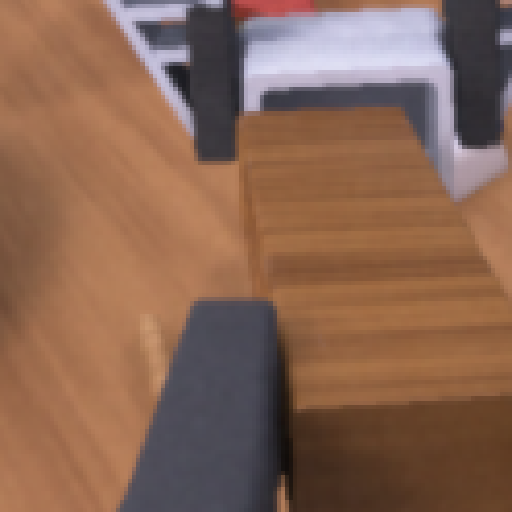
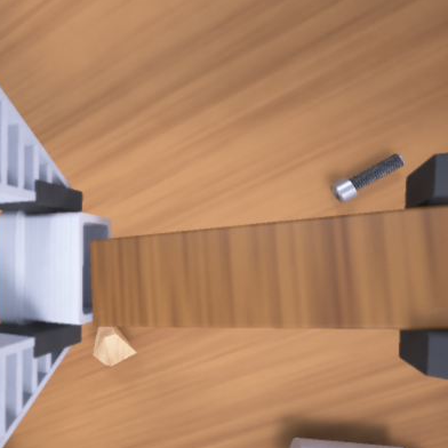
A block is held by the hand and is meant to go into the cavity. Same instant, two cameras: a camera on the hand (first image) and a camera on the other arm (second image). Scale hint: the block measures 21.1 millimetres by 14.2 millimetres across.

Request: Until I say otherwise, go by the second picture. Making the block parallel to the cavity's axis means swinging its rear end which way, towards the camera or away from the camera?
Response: Away
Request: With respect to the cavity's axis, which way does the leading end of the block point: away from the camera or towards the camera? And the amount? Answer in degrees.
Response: Away, 1.9 deg
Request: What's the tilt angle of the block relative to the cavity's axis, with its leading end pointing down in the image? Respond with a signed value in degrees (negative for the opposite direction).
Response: 4.4
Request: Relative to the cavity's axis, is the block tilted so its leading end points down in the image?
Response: Yes
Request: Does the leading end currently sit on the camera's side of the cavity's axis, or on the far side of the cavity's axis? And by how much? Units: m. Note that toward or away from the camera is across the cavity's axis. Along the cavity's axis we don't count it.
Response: Far side, 0.002 m
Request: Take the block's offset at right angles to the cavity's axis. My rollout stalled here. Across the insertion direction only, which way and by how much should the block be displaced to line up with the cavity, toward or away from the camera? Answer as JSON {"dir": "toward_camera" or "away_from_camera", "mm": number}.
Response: {"dir": "toward_camera", "mm": 2}
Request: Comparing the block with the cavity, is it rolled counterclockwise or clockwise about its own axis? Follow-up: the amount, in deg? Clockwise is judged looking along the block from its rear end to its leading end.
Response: Clockwise, 2.6 deg
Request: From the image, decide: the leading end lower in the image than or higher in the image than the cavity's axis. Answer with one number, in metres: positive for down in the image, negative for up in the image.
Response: 0.004
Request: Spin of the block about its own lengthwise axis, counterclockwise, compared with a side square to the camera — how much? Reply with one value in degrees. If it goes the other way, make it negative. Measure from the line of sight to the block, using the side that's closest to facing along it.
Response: -0.5
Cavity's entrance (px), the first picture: x=350, y=142
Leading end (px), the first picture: x=321, y=162
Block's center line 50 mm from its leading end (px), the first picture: x=378, y=332
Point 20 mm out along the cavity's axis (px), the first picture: x=359, y=202
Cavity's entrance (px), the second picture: x=96, y=267
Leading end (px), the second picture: x=103, y=282
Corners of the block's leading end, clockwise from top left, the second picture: x=89, y=239, x=113, y=244, x=116, y=321, x=92, y=326
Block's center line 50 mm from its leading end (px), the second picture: x=327, y=272
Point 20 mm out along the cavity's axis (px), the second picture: x=174, y=269
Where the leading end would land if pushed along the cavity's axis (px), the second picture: x=99, y=282
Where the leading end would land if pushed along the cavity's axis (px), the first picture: x=320, y=159
